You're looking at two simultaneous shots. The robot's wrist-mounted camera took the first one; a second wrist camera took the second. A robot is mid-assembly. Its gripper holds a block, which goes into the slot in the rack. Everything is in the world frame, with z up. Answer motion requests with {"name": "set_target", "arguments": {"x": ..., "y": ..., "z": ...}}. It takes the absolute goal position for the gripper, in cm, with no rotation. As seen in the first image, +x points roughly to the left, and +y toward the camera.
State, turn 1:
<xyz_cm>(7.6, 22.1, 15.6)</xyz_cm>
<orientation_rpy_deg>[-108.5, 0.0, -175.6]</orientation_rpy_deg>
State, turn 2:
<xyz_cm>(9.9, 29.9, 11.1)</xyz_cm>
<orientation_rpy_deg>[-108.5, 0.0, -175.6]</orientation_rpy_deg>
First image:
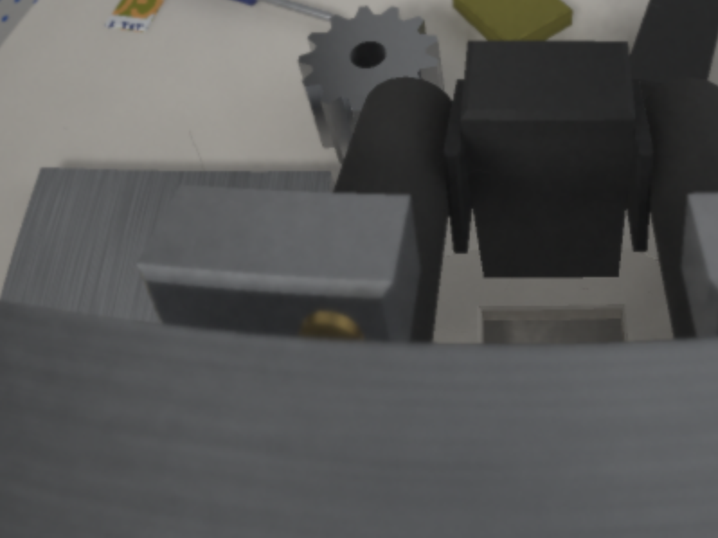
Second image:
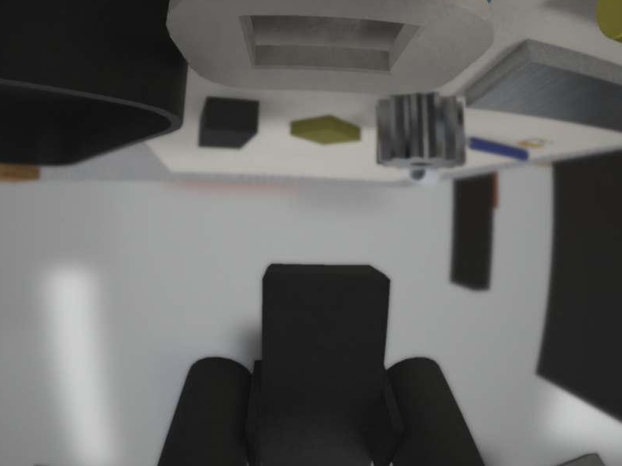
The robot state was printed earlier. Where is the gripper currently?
(9.9, 29.9, 11.1)

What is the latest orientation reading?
[-108.5, 0.0, -175.6]

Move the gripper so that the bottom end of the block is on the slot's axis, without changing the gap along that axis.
{"name": "set_target", "arguments": {"x": 9.9, "y": 30.1, "z": 11.1}}
